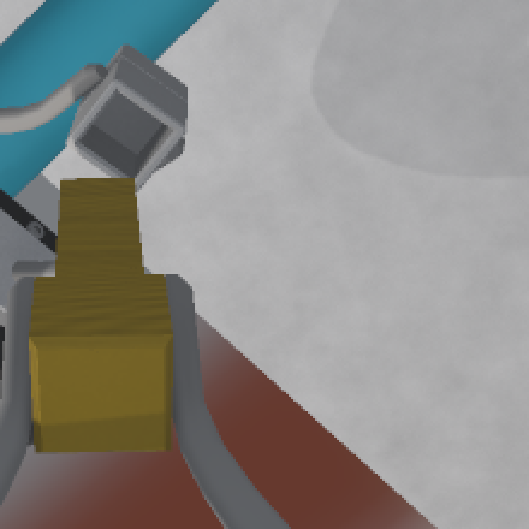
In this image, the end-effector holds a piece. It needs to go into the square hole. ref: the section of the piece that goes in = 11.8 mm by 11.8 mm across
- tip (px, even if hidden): (98, 208)
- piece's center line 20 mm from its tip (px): (99, 275)
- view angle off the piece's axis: 28 deg
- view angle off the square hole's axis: 23 deg
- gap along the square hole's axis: 21 mm
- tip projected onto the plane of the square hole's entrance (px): (109, 156)

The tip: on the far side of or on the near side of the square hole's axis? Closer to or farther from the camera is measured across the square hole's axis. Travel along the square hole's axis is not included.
far side

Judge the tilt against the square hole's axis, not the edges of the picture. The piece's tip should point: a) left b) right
b

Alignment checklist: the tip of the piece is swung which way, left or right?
left
